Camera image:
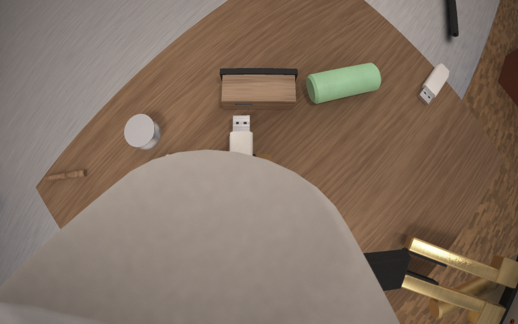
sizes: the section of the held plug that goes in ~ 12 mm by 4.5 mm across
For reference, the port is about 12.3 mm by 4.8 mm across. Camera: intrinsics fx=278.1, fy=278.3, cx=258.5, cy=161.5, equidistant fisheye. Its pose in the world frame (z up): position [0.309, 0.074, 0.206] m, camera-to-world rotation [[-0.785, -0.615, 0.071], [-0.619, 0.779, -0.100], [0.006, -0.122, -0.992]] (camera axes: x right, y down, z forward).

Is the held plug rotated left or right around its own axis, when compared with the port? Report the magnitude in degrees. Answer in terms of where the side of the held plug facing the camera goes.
Can't tell exactly from this view: somewhere between 23.0° left and 5.0° right. A closer look or another angle would help.
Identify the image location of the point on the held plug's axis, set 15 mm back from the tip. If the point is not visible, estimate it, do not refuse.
[241, 136]
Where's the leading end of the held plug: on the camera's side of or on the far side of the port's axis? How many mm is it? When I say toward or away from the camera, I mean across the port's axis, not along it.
Can't tell exactly from this view: somewhere between 6 mm to the camera's side and 4 mm to the far side. I'd look again from closer, or from another side.
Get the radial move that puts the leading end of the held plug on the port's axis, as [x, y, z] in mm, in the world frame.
[-0.9, -0.7, -4.0]
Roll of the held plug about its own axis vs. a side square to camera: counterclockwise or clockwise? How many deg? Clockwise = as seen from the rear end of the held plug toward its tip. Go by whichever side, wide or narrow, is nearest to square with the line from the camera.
Hard to tell from this view: probably between 4.0° clockwise and 24.0° counterclockwise. A closer look or another angle would help.
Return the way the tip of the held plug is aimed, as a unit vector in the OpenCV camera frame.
[0.00, -0.99, 0.13]
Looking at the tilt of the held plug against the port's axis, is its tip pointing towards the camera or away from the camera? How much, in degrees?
0.2° away
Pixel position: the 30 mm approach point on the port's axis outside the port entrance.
[243, 145]
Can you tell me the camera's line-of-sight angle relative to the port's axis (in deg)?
71.2
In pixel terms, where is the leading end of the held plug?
[241, 116]
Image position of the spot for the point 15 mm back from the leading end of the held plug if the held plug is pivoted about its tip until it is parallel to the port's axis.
[241, 136]
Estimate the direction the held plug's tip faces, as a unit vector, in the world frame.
[0.62, -0.79, 0.00]
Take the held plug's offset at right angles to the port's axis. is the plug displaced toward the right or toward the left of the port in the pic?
toward the left
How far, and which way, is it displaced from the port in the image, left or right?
1 mm left
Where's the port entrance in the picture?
[243, 104]
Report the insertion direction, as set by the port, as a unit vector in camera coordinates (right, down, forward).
[0.00, -0.99, 0.12]
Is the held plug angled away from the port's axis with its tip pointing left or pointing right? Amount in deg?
0.0°
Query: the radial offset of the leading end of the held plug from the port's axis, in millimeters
4
